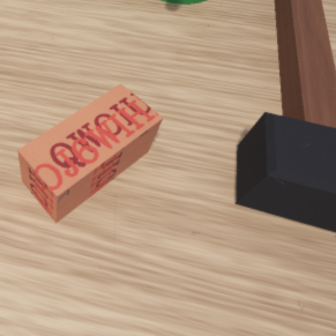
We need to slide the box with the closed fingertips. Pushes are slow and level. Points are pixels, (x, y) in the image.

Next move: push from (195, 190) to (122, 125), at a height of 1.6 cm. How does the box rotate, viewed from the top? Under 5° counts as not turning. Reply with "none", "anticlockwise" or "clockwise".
anticlockwise
